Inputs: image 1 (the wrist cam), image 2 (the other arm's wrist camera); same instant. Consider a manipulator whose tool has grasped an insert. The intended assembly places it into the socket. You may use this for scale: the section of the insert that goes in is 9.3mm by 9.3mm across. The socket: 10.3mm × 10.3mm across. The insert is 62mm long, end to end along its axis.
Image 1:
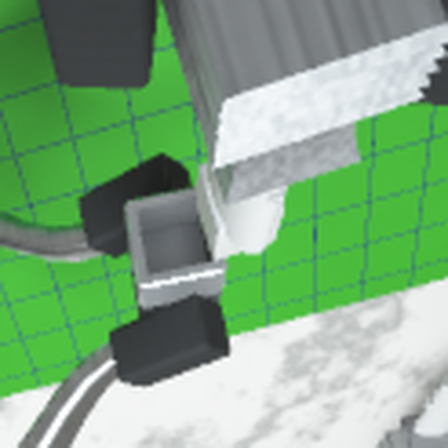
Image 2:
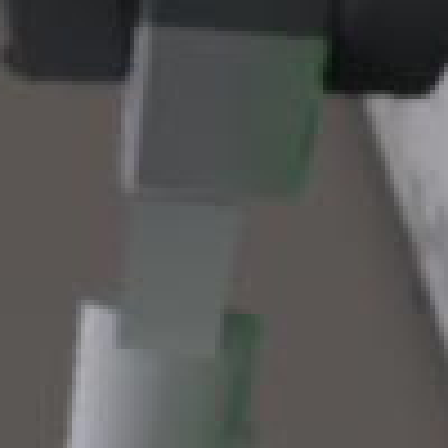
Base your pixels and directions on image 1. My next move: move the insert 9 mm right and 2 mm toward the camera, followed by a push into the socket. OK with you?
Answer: No. That move goes the wrong way. Turn the insert 6.9° clockwise, as seen from its back end. Shift the insert 9 mm left and 2 mm toward the camera. Then push it straight in.
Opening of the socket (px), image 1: (175, 235)
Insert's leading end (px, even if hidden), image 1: (234, 223)
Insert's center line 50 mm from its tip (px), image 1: (275, 20)
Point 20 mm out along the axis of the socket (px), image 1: (177, 178)
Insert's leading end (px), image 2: (187, 195)
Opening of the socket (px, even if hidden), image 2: (204, 189)
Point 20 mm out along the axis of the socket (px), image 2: (171, 426)
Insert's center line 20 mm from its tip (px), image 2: (158, 414)
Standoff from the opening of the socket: 1 mm
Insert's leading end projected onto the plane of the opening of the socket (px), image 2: (190, 179)
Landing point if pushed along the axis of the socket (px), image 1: (233, 226)
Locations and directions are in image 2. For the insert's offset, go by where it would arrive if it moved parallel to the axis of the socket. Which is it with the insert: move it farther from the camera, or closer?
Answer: Move it closer to the camera, 9 mm.
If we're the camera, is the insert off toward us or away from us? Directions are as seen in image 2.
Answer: away from us
